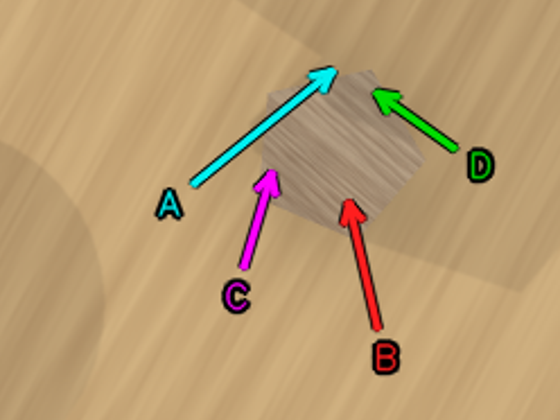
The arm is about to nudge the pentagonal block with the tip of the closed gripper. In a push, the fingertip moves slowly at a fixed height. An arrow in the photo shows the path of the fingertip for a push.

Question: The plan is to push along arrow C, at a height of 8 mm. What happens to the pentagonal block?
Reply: It slides, and turns clockwise by about 20° (seen from above).
